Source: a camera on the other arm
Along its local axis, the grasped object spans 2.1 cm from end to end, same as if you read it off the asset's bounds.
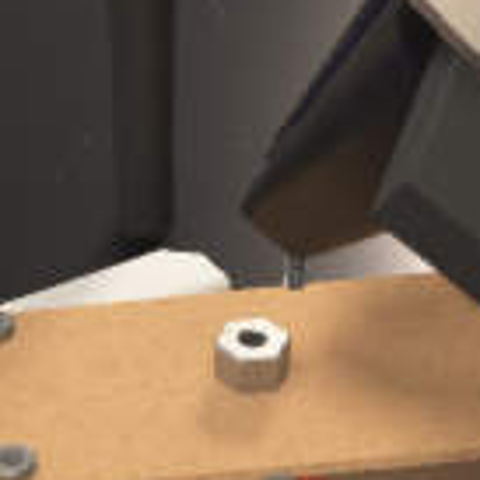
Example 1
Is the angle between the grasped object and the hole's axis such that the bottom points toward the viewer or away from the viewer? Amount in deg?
Unclear from this view: probably between 8.0 deg toward and 38.0 deg away. I'd look again from closer, or from another side.
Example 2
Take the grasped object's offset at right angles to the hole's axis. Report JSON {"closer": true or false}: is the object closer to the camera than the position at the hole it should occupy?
{"closer": false}
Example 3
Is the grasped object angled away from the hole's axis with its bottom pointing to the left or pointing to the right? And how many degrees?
Unclear from this view: probably between 22.0 deg left and 10.0 deg right. I'd look again from closer, or from another side.
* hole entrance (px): (252, 338)
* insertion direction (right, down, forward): [0.09, 0.83, 0.56]
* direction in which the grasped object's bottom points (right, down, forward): [0.10, 0.76, 0.64]
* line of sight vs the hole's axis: 53.0 deg
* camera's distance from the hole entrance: 26.2 cm
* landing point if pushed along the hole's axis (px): (293, 333)
